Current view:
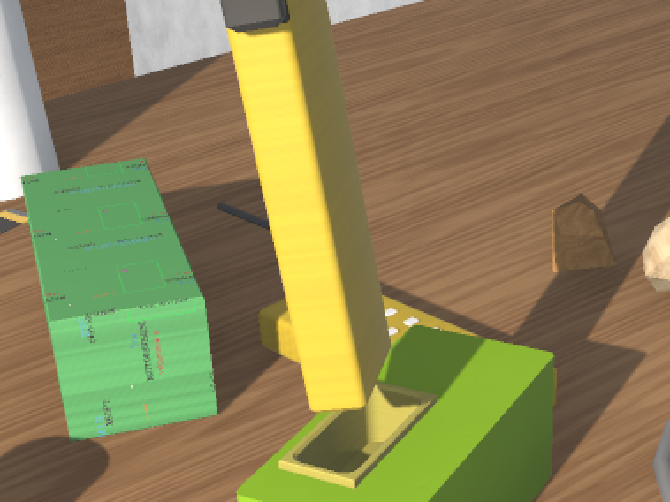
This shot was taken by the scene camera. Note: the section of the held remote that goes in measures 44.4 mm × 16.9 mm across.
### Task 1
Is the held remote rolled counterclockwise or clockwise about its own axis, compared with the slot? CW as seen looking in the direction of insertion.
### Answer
Counterclockwise

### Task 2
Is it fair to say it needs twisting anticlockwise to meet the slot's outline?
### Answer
No

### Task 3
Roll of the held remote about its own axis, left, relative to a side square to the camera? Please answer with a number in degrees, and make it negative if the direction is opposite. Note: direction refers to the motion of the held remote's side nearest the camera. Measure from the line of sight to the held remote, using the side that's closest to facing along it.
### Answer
15.7

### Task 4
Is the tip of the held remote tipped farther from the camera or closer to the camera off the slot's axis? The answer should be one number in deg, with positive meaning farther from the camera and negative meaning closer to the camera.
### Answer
-6.1

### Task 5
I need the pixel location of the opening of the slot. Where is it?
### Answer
(360, 426)

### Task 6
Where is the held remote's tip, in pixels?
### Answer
(353, 379)

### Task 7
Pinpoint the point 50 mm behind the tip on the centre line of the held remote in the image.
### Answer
(320, 218)

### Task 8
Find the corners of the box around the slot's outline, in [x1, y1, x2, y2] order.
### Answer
[290, 383, 425, 473]

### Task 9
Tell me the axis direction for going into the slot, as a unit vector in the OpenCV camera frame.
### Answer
[0.05, 0.86, 0.50]

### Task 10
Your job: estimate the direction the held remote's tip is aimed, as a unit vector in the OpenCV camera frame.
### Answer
[0.18, 0.90, 0.41]

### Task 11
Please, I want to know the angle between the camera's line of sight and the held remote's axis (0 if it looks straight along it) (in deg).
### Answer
66.7 degrees

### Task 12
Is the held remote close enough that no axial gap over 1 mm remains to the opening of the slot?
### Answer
No

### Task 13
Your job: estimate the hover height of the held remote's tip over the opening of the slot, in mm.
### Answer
16.1 mm

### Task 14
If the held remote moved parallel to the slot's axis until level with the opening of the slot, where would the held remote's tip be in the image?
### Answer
(355, 426)
